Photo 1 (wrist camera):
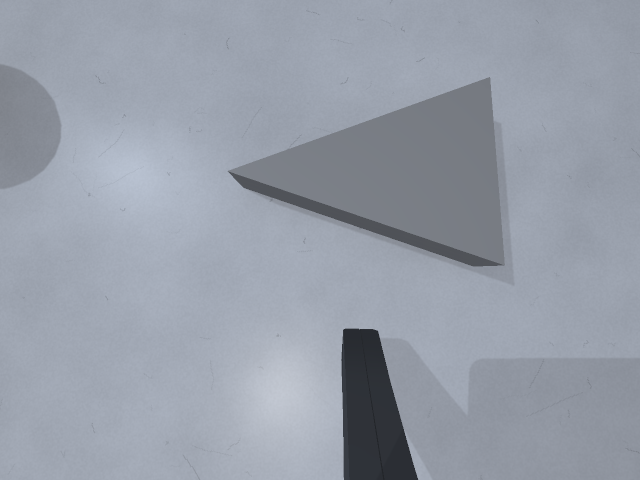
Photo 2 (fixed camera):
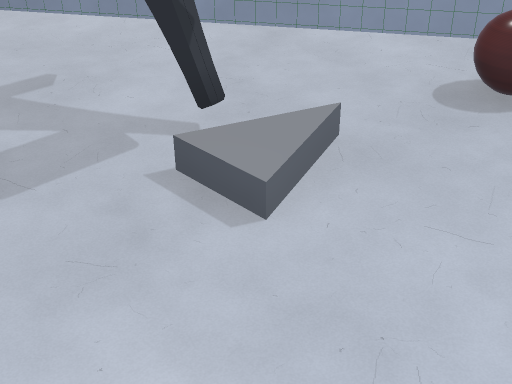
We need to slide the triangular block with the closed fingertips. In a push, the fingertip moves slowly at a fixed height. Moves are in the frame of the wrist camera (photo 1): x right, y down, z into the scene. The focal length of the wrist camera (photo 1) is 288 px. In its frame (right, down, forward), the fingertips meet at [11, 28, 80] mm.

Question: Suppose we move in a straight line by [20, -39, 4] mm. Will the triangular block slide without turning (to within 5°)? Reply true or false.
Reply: false

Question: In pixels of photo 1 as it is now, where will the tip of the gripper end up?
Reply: [424, 203]

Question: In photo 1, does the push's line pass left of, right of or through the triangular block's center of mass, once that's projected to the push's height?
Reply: Right of it

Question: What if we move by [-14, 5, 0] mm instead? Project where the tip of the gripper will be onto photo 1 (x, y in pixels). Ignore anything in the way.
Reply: [307, 358]
